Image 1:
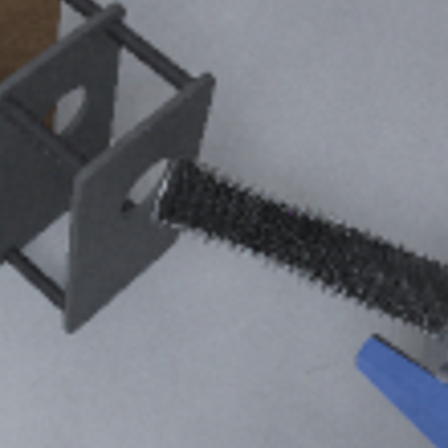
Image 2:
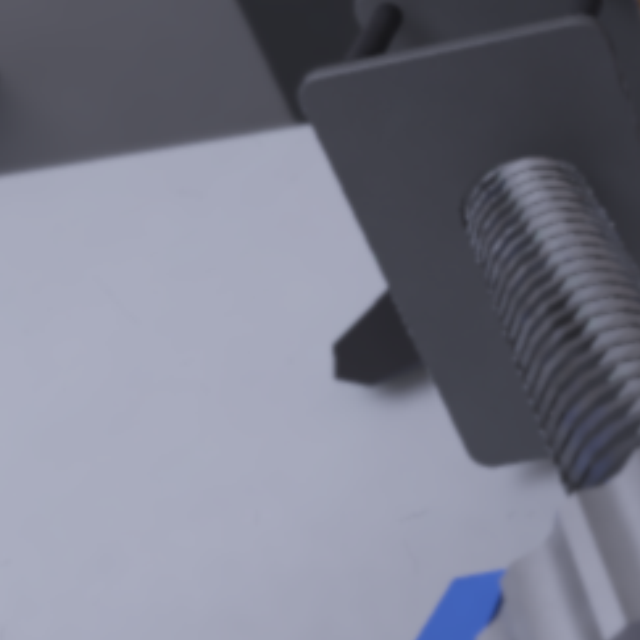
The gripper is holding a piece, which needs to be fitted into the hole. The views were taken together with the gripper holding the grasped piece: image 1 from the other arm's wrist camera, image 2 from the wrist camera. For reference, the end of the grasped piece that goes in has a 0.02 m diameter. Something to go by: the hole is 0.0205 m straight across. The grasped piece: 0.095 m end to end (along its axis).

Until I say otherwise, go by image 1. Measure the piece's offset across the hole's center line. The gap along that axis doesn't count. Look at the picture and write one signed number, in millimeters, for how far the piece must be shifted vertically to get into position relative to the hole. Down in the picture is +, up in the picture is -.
+3 mm
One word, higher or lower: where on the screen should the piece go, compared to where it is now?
lower
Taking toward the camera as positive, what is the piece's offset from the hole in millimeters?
2 mm
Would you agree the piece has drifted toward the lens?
Yes
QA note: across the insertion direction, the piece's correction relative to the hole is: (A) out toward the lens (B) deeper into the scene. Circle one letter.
B
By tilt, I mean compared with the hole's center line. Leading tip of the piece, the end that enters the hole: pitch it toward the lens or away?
Away
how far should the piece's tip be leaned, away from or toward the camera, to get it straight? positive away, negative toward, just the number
+12°
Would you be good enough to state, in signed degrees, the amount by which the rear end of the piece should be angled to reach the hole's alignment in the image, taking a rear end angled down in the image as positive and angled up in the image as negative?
+19°
